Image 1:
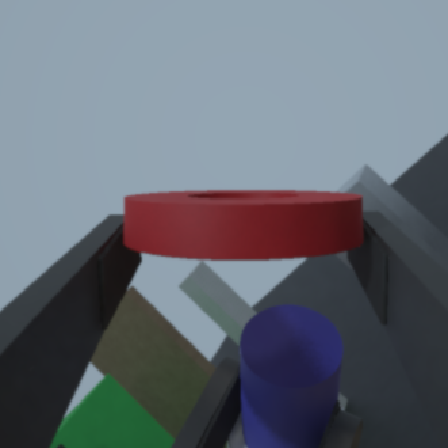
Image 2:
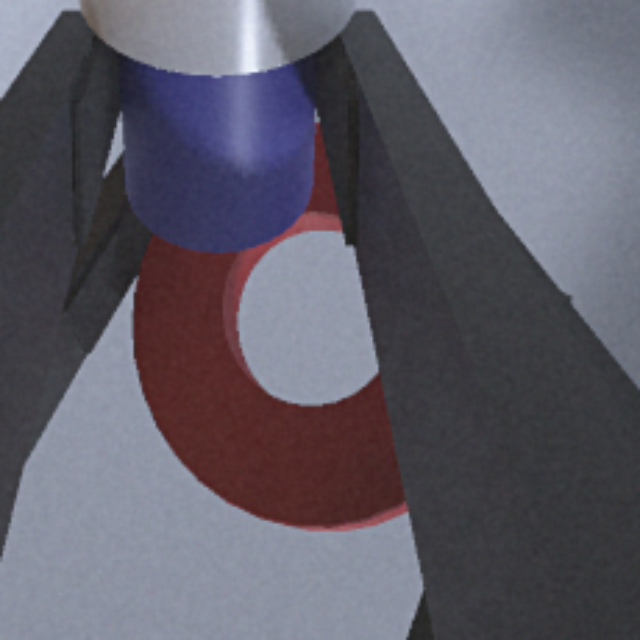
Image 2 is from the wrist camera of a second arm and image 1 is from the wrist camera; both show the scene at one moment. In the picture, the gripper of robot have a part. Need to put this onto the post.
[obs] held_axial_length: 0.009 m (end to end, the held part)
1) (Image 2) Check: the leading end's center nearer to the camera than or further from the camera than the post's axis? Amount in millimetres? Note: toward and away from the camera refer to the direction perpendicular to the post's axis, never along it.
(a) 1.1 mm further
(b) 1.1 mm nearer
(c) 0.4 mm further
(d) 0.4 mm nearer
a
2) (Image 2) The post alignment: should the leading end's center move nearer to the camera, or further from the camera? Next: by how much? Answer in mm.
Nearer, 1.1 mm
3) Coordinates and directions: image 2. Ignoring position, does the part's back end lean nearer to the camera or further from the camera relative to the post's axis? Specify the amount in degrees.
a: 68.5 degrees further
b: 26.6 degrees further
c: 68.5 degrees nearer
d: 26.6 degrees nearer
b
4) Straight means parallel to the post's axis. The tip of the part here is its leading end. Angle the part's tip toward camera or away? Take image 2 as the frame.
away
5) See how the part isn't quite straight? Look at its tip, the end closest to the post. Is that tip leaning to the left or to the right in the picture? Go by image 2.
Left
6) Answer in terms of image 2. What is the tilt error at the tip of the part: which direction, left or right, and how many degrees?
Left, 12.2°
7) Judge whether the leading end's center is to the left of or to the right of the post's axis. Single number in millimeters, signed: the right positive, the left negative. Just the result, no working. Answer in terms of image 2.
+12.3
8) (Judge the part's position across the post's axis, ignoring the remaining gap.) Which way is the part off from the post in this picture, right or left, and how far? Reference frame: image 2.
Right, 12.3 mm
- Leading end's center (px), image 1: (243, 239)
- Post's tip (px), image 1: (290, 342)
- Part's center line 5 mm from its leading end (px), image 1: (243, 215)
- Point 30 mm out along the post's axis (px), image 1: (294, 235)
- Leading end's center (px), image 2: (309, 303)
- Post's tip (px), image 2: (219, 176)
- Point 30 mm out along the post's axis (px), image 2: (220, 334)
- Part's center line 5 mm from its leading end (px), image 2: (315, 311)
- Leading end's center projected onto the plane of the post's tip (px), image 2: (316, 173)
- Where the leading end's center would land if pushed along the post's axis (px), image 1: (245, 321)
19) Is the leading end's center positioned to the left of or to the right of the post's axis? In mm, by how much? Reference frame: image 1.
Left, 10.7 mm
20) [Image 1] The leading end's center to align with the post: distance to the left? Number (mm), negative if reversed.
-10.7
